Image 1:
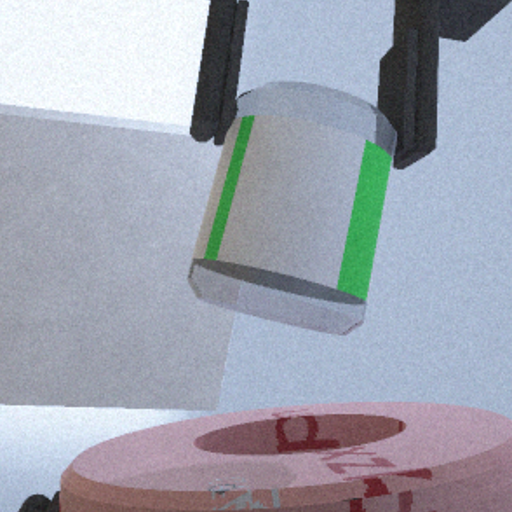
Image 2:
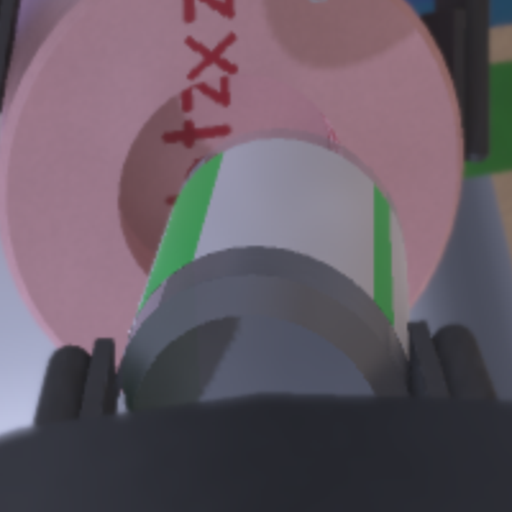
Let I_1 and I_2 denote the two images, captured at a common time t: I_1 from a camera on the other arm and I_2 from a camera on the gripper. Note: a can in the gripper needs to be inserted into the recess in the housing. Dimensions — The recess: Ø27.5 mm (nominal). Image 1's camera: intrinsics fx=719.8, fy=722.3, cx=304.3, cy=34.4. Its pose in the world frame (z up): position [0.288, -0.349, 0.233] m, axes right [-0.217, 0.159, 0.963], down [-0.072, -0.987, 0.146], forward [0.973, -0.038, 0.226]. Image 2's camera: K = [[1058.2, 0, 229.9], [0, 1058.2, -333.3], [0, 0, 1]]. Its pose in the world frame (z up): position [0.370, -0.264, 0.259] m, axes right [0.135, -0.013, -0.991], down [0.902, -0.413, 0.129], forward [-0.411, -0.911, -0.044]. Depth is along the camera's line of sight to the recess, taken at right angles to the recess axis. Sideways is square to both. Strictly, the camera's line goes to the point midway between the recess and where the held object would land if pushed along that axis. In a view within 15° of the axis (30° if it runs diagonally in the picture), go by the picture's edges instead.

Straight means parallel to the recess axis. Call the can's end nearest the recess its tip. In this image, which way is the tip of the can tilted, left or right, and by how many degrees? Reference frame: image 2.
Right, 17 degrees

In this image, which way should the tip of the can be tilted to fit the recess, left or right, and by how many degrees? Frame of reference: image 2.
Left, 17 degrees

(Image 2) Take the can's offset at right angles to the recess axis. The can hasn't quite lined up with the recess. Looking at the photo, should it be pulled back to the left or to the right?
It should be pulled back to the left.

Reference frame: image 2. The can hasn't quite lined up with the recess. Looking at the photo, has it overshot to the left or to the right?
It has overshot to the right.
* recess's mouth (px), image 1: x=300, y=432
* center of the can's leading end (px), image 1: x=270, y=317
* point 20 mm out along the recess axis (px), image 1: x=290, y=269
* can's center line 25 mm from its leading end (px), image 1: x=311, y=138
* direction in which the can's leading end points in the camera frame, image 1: [-0.22, 0.89, -0.40]
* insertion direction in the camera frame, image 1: [0.07, 0.94, -0.34]
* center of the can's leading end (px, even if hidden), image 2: x=287, y=233
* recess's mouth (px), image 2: x=234, y=190
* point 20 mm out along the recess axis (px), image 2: x=269, y=286
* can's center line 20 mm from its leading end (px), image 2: x=269, y=360
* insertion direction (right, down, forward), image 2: [-0.17, 0.01, 0.99]
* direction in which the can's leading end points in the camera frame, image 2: [0.13, -0.02, 0.99]
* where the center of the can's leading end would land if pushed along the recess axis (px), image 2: x=260, y=172
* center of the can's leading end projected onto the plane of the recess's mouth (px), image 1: x=277, y=437
